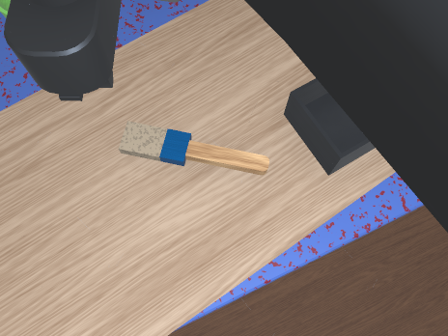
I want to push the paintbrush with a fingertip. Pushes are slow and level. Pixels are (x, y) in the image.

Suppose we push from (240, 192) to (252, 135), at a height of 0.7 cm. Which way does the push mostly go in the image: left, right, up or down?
up

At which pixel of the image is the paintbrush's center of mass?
(186, 149)

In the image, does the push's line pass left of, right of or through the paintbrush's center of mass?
Right of it

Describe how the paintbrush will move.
It slides, and turns counterclockwise by about 25° (seen from above).
